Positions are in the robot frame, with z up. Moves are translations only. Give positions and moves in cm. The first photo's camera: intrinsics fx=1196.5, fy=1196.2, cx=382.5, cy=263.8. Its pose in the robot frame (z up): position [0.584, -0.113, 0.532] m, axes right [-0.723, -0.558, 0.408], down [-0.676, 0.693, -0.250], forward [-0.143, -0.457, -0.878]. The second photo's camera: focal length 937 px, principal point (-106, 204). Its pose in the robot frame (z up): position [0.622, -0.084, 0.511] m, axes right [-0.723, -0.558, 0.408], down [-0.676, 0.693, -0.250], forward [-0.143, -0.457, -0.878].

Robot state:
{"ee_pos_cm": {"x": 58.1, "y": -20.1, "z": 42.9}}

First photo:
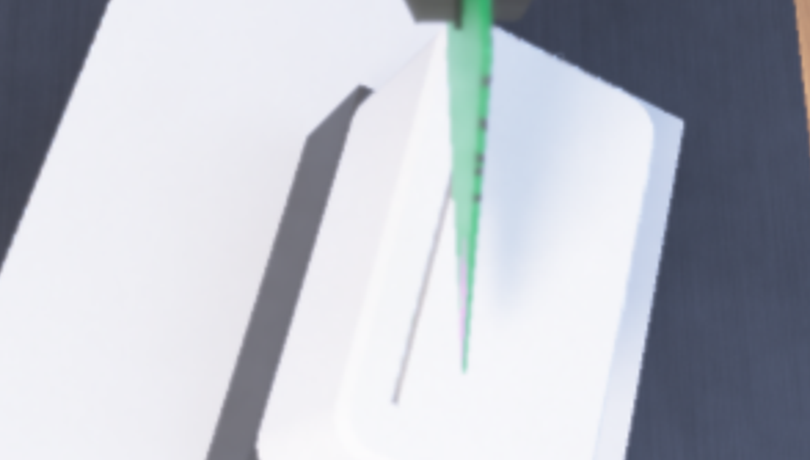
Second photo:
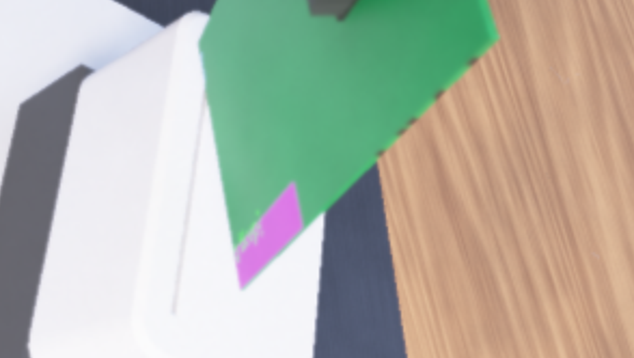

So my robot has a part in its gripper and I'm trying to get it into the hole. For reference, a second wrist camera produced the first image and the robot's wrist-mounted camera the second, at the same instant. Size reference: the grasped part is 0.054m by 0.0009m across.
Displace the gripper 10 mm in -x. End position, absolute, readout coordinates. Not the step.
{"x": 57.1, "y": -20.1, "z": 42.9}
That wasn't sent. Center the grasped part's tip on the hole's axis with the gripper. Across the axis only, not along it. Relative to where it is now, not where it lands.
{"x": -0.3, "y": 0.2, "z": 0.0}
